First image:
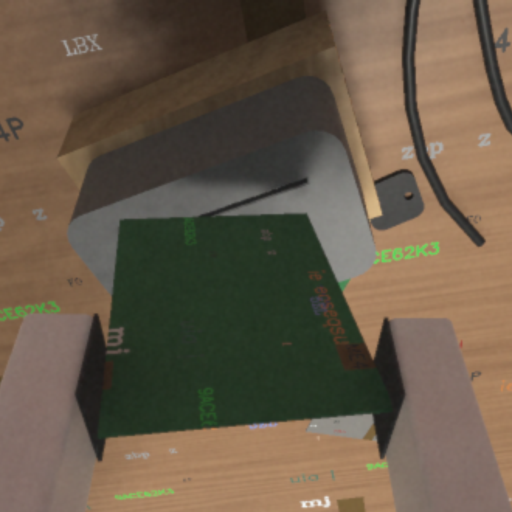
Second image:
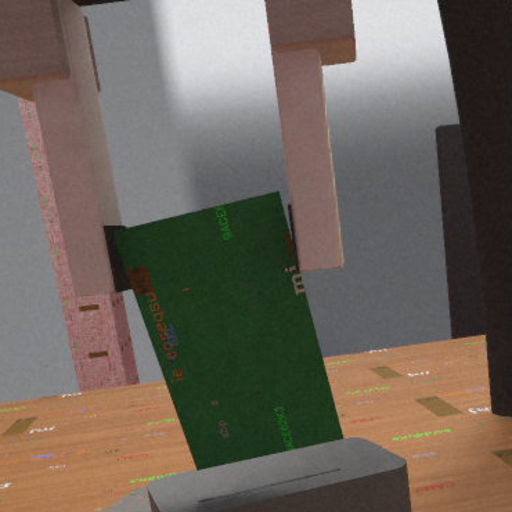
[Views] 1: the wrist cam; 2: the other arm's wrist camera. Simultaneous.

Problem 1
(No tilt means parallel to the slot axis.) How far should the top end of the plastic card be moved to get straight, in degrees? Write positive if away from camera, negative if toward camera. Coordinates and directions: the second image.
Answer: +8°
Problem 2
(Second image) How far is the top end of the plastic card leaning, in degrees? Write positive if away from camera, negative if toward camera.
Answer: -8°
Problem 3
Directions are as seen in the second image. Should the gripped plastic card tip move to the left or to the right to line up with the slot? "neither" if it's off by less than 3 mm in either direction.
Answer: neither
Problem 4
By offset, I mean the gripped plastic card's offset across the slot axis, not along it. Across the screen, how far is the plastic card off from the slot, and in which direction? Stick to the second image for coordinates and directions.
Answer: 1.3 mm to the right
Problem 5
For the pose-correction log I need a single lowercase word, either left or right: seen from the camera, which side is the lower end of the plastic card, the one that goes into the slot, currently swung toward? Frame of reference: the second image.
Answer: right
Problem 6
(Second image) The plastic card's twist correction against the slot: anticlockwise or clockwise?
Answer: The twist correction is anticlockwise.
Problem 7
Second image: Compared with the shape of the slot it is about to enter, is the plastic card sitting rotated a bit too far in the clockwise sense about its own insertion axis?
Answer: Yes
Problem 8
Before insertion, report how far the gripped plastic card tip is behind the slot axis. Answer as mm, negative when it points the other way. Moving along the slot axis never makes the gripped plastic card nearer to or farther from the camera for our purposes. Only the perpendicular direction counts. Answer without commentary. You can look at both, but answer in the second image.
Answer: -6.6
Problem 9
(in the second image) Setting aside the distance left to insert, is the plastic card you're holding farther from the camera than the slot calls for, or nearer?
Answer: Nearer
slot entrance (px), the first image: (225, 209)
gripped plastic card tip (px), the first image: (215, 217)
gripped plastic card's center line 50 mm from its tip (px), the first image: (232, 313)
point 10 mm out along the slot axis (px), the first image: (224, 228)
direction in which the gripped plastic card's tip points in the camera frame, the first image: [-0.17, -0.64, 0.75]
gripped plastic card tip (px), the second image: (270, 454)
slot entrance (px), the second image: (270, 484)
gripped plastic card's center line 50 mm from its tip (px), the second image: (228, 321)
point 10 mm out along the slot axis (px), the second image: (267, 459)
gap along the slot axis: 13.4 mm
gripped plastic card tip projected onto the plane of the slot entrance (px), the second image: (275, 489)
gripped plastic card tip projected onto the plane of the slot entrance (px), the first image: (217, 191)
